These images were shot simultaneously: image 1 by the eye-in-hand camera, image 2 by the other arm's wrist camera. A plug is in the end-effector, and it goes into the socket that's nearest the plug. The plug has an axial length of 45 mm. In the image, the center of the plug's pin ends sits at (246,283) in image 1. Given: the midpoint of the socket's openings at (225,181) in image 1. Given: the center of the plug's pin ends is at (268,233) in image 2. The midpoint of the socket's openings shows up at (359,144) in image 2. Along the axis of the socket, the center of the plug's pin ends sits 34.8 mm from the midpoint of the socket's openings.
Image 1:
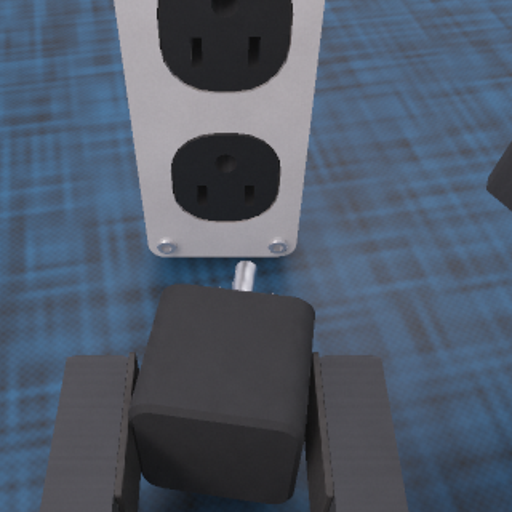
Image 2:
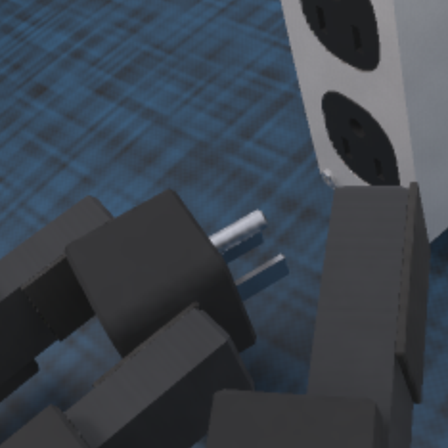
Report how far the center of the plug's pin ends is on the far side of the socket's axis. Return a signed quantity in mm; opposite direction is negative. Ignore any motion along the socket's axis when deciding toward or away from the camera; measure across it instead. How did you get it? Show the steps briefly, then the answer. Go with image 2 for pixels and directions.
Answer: Image 2: tip at (268,233), socket at (359,144)
Image 1: tip at (246,283), socket at (225,181)
Let g be the gap along the axis, d the offset away from image 2's camera, and s the offset downward in image 2
s ≈ 4.0 mm
In image 2 it looks 30.5 mm out along the axis: 0.91 g + 0.42 d = 30.5
In image 1 it looks 4.7 mm across the axis (right is positive): -0.65 d + 0.76 s = 4.7
Solving: g = 34.7 mm, d = -2.6 mm
So: -2.6
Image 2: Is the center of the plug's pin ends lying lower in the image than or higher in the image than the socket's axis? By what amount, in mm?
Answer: Lower, 4.0 mm
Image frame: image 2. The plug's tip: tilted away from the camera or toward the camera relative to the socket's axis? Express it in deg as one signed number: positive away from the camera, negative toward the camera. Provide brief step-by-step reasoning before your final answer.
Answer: If it were straight, the plug would be seen about 74° from end-on
It's seen about 79° from end-on
Its rear end leans 79 - 74 = 5° away from the camera, so its tip points toward the camera
So: -5
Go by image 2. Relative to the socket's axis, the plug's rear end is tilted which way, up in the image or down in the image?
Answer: Up
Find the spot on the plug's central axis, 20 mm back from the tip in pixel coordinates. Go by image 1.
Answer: (233,353)
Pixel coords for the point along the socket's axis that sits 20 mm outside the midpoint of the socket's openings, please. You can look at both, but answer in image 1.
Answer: (225,235)
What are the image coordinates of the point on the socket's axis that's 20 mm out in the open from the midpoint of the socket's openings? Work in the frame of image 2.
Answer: (302,187)
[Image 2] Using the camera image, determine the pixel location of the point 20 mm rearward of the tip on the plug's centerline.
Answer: (197,275)
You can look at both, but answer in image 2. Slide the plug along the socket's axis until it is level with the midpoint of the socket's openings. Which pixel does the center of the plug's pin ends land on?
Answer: (372,154)
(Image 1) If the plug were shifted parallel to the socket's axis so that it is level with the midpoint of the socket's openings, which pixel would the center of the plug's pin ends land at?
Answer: (243,182)
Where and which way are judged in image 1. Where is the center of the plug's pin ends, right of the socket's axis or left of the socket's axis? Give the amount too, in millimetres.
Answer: Right, 4.7 mm
